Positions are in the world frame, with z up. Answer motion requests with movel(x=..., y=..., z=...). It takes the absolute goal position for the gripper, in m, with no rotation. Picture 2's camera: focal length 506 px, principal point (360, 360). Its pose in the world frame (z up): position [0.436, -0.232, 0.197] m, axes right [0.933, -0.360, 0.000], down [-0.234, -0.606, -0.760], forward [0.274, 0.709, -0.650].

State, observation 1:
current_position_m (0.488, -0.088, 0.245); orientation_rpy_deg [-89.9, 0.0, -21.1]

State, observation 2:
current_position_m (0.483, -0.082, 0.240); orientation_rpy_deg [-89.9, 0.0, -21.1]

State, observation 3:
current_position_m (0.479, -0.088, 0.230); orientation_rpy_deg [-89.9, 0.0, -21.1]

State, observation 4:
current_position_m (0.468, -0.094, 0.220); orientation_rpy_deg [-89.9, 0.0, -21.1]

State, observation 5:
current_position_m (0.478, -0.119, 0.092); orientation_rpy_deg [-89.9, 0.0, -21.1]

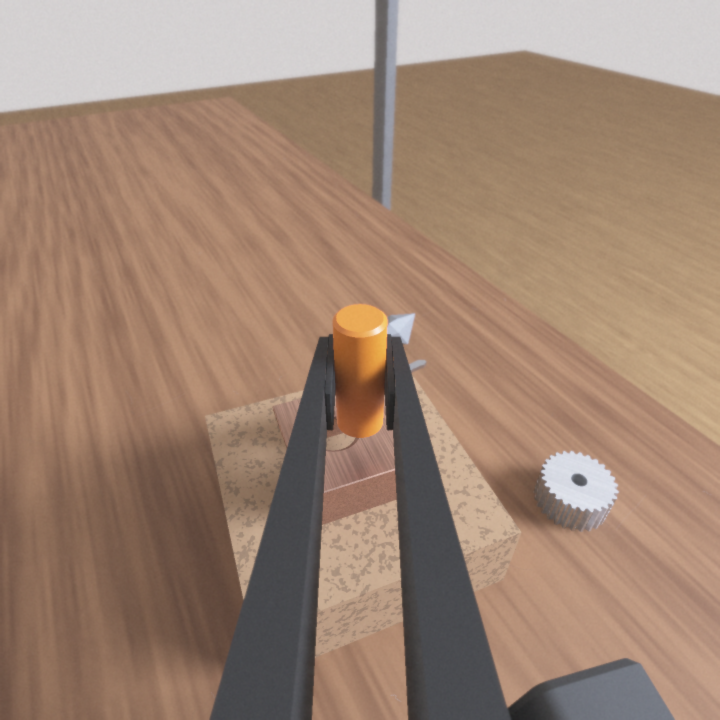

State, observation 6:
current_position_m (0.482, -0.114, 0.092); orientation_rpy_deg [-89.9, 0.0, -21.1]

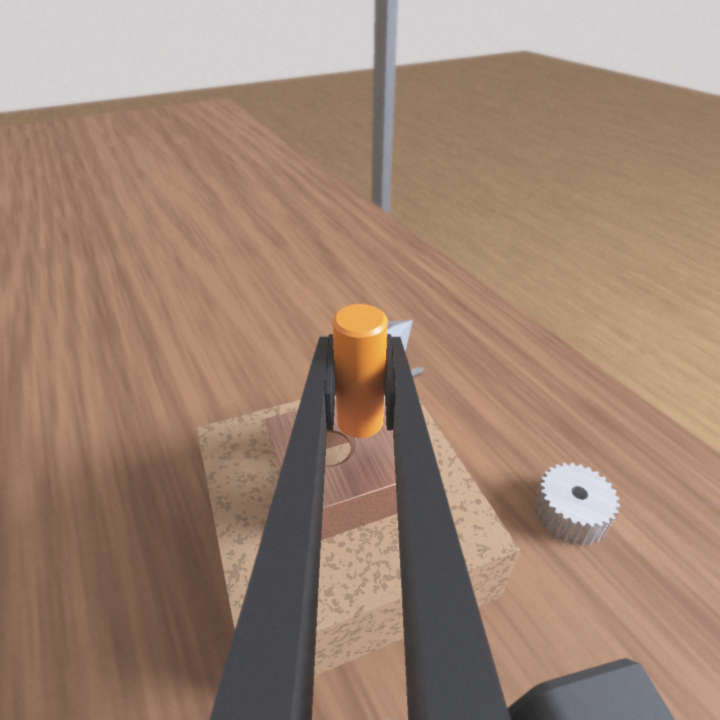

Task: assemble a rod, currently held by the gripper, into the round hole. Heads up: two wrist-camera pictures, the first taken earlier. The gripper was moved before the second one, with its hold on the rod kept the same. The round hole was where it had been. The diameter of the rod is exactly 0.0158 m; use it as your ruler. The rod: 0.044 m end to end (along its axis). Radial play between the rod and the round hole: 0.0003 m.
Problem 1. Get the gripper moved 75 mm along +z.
movel(x=0.482, y=-0.114, z=0.167)
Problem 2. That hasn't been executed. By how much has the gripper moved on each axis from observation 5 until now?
(0.004, 0.005, 0.000)
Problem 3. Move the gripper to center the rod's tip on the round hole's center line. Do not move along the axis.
movel(x=0.471, y=-0.110, z=0.092)
